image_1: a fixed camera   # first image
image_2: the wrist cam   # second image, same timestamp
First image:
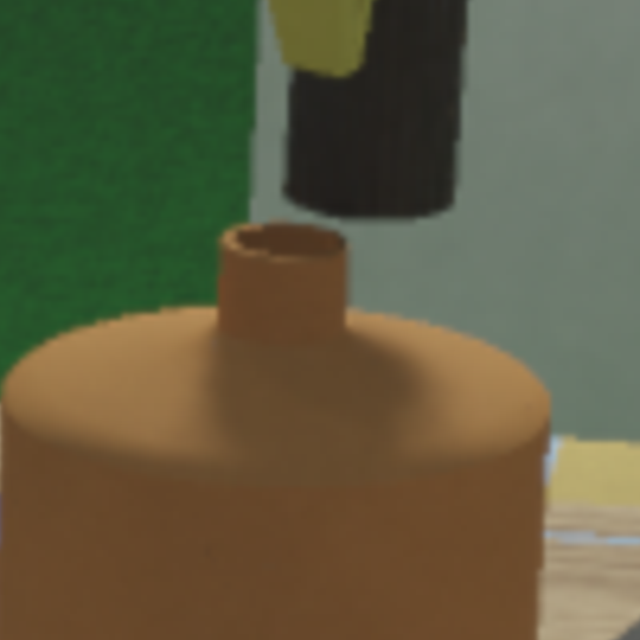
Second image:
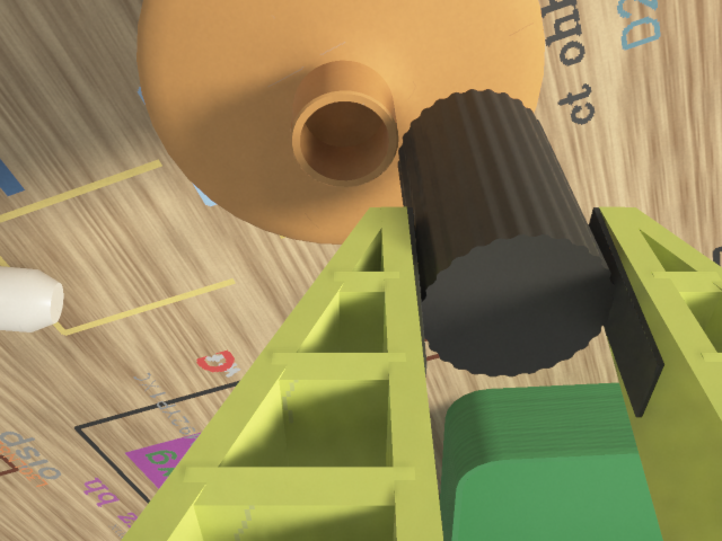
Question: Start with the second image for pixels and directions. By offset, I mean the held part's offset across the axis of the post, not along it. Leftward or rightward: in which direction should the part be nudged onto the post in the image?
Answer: Leftward

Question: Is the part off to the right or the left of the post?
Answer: It's off to the right.

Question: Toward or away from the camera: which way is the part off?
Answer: Away from the camera

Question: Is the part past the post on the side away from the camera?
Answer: Yes

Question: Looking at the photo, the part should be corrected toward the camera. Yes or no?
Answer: Yes
